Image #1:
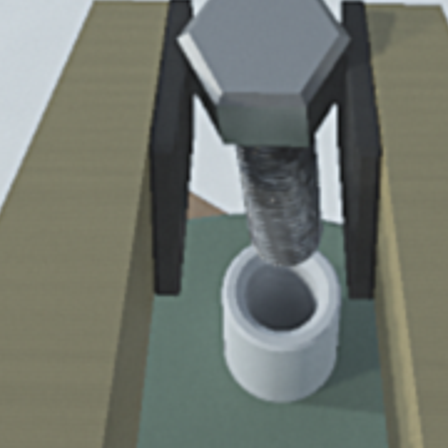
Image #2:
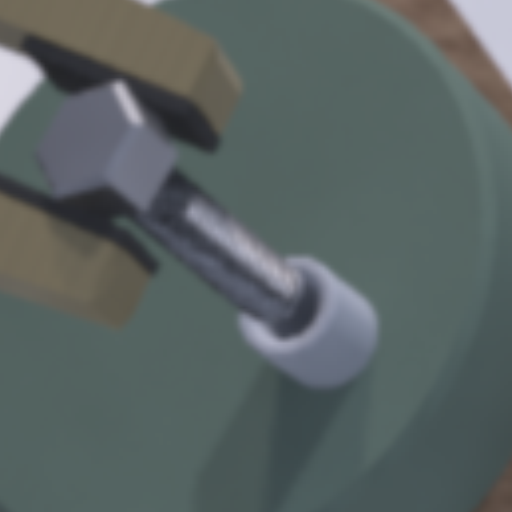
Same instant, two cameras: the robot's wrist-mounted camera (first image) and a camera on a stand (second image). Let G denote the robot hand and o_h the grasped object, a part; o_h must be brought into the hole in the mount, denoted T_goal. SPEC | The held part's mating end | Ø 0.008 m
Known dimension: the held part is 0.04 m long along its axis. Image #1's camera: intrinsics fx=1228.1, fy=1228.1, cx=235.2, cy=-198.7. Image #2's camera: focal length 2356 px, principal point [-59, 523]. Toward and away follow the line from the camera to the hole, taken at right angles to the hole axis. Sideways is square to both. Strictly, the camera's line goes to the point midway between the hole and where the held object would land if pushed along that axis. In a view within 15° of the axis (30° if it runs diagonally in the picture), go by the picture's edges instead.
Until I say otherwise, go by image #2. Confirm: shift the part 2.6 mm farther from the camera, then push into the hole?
No. Tilt the part's back end 2.0° down in the image and 7.6° closer to the camera, pivoting on its tip. Then make that move, and push it straight in.
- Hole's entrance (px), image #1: [282, 291]
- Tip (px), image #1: [286, 232]
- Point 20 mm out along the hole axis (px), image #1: [284, 191]
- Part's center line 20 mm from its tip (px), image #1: [276, 146]
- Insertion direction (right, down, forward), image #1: [0.01, 0.75, 0.66]
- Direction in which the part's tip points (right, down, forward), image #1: [0.08, 0.67, 0.74]
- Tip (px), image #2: [273, 294]
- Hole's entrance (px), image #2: [285, 306]
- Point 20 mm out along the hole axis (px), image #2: [210, 250]
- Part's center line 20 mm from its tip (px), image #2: [184, 220]
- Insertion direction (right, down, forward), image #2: [0.55, 0.25, 0.79]
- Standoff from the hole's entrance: 7.7 mm
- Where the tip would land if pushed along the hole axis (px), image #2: [301, 315]
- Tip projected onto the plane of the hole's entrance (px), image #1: [285, 268]
